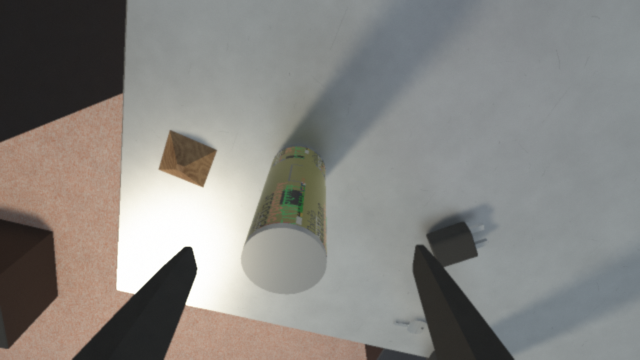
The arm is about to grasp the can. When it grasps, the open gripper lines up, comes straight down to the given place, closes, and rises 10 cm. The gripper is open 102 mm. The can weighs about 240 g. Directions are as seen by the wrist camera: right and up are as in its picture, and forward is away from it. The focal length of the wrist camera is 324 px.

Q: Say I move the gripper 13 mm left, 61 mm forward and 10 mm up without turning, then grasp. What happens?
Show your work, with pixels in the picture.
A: Open fingertips: (210, 220) and (366, 219)
Their height above the table: 111 mm
Way in: clear.
The fingers overlap it by 23 mm from their tips.
Width at the pads: 51 mm
Once gripped, the pads press on it about 15° from head-on.
Weight: about 240 g
Center of mass: (292, 205), 17 mm horizontally from the middle of where it's gripped
The pads can hold that.
Answer: It's held firmly, and lifts cleanly.

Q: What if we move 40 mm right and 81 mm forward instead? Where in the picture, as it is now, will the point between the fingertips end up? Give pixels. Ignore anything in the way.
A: (365, 230)

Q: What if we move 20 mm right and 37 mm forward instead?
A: (342, 242)

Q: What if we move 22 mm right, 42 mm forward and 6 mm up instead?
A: (344, 230)

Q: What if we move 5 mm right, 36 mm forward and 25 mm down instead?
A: (315, 285)
